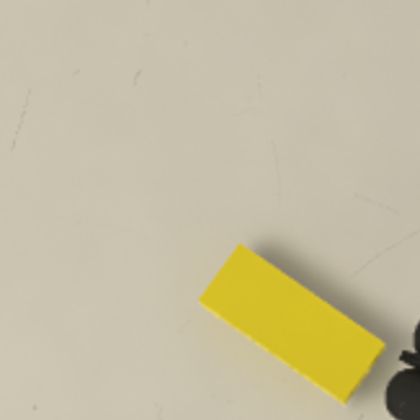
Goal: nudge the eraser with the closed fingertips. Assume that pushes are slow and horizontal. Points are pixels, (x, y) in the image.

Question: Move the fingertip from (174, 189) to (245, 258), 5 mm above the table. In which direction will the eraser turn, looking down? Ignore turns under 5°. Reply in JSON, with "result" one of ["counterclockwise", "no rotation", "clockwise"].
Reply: {"result": "no rotation"}
